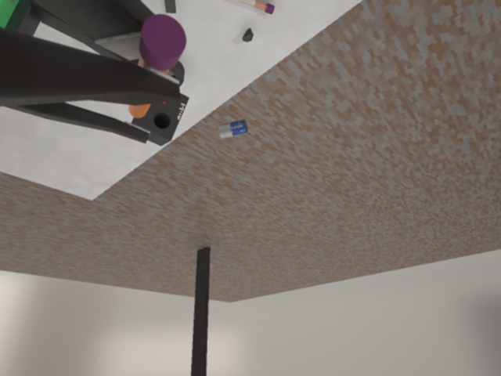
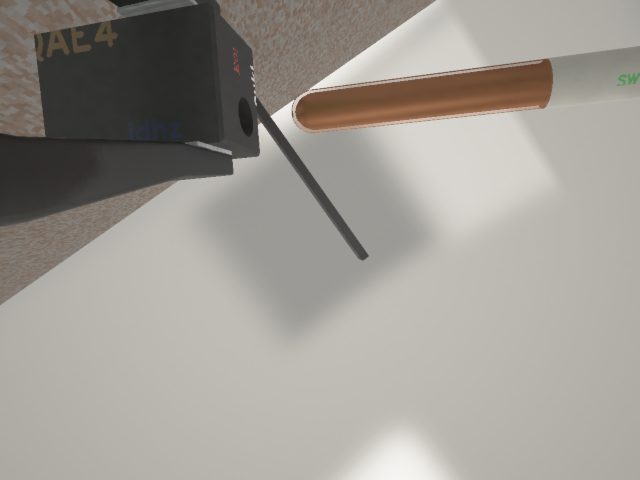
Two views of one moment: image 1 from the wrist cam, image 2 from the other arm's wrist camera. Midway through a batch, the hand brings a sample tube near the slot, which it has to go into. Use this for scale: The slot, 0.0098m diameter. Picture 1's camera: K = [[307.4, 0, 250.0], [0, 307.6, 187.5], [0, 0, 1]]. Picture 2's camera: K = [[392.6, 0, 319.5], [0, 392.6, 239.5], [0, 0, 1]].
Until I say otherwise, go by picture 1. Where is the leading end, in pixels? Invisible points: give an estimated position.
(136, 110)
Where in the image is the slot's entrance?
(162, 120)
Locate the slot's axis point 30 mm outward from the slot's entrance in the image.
(170, 111)
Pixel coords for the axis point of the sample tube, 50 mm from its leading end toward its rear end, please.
(145, 87)
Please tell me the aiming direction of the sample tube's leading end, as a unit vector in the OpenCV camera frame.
[-0.41, -0.05, 0.91]
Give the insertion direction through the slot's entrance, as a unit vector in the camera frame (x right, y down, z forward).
[-0.41, -0.05, 0.91]
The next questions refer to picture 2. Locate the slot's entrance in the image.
(246, 117)
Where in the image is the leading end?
(292, 114)
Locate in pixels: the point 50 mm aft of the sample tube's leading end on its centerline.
(551, 83)
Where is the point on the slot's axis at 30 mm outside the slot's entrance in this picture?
(364, 102)
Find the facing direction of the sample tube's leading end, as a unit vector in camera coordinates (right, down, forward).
[-0.98, 0.05, 0.19]
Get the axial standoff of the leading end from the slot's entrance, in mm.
15.8 mm
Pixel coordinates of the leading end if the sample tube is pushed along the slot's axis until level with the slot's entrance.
(222, 122)
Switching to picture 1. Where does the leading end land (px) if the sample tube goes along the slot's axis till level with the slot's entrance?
(135, 115)
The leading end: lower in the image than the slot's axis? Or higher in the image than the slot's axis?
Higher
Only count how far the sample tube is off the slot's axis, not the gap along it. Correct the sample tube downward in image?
Yes
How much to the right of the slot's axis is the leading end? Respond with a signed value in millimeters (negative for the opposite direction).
-15.2
